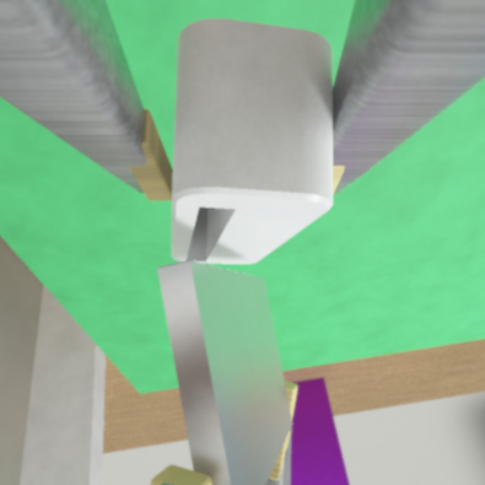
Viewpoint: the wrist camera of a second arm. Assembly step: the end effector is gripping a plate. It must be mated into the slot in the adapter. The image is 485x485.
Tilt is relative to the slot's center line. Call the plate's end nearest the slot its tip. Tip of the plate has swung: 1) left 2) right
1
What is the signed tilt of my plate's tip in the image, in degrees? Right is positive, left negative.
-12°
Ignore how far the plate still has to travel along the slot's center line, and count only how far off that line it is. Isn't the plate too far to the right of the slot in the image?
Yes
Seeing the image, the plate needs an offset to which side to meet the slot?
The left
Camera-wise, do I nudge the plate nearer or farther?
farther
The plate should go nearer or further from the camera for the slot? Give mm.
Further, 5.2 mm.
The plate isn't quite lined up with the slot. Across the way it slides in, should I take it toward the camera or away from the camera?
away
